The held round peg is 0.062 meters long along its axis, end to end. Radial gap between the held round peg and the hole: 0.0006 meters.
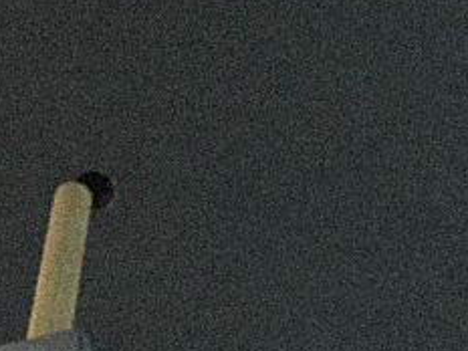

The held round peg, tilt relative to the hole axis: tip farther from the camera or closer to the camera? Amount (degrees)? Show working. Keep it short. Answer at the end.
If it were straight, the held round peg would be seen about 29° from end-on
It's seen about 32° from end-on
Its back end leans 32 - 29 = 3° farther from the camera, so its tip points closer to the camera
Answer: Closer, 3°
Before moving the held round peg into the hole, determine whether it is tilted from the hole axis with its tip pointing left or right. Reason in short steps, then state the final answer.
Tip at [73, 198]
20 mm back along its center line: [56, 296]
If it were straight, that would be at [68, 290]
The difference has a component of 11.6 px left
At about 9.28 px/mm, that's 11.6 / 9.28 = 1.2 mm
Its back end leans asin(1.2 / 20) = 3° that way, so its tip points right
Answer: Right
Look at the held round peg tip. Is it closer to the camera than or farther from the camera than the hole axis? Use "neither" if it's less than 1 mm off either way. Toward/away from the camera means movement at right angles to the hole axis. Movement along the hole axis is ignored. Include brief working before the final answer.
Tip at [73, 198], hole at [92, 192]
Gap along the axis ≈ 5.5 mm
Pushed straight in, it lands at [74, 176]
Its miss has a component of 15.5 px closer to the camera
Scale that way ≈ 7.23 px/mm
Offset = 15.5 / 7.23 = 2.1 mm
Answer: Closer
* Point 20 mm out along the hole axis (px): [89, 279]
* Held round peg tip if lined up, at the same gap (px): [91, 214]
